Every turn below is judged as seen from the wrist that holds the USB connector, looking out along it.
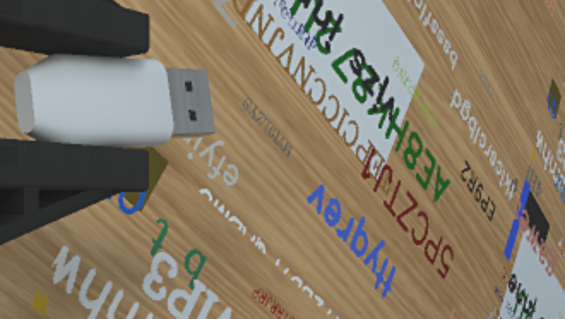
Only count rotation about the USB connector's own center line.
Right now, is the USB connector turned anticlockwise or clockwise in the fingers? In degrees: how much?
anticlockwise, 5.8°
